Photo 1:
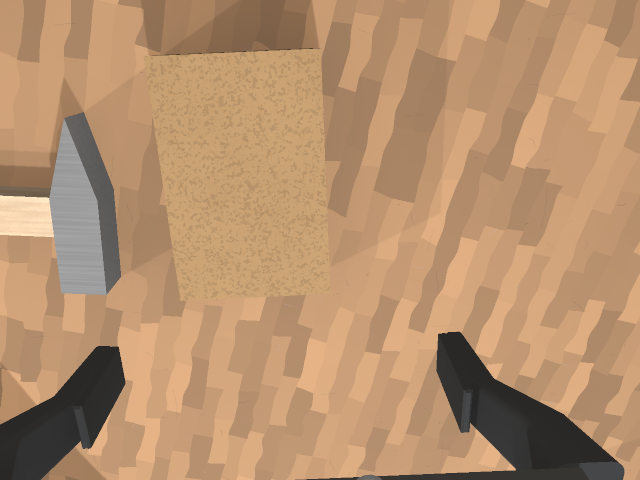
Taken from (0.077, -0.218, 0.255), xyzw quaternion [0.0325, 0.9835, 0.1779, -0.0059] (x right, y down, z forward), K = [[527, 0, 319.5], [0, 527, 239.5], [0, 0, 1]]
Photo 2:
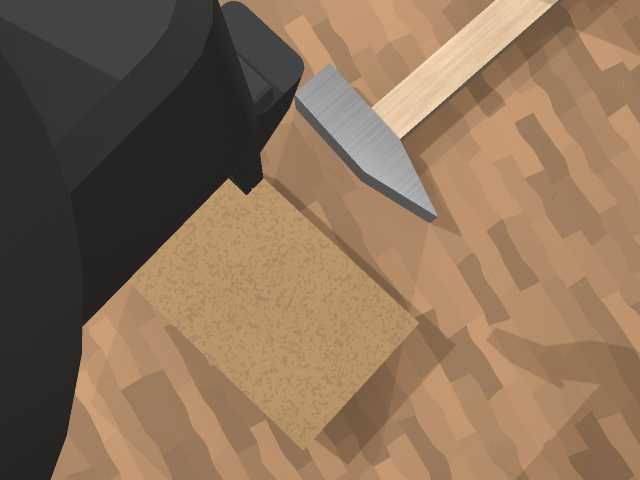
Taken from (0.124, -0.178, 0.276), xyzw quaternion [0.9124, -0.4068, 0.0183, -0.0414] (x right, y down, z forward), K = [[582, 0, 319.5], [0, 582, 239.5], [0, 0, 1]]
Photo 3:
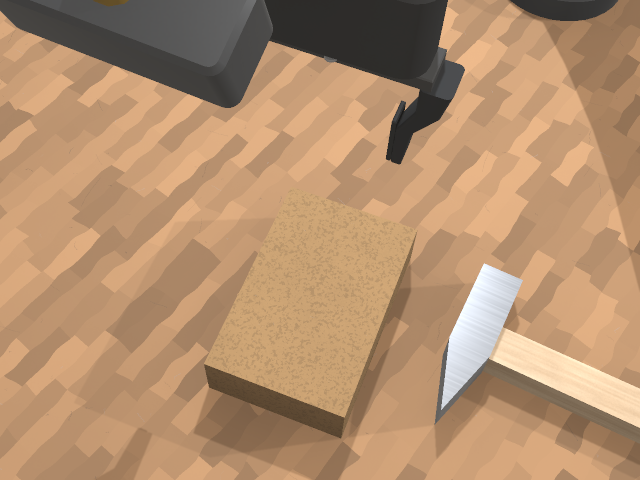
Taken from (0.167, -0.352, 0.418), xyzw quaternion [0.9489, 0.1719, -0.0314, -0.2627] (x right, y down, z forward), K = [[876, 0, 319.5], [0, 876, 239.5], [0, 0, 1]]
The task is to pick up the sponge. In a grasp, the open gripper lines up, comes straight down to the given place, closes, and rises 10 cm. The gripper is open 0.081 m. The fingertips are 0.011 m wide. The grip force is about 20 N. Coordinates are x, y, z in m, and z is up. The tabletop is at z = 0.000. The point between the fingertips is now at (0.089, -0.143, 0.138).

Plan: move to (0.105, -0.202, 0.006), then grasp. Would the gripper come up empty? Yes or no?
No

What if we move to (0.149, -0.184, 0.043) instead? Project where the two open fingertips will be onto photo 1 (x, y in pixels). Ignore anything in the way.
(32, 150) and (235, 143)

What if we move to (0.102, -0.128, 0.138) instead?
(86, 414) and (389, 401)

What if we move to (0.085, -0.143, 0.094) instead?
(179, 288) and (419, 279)

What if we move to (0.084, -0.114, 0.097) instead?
(192, 366) and (425, 356)
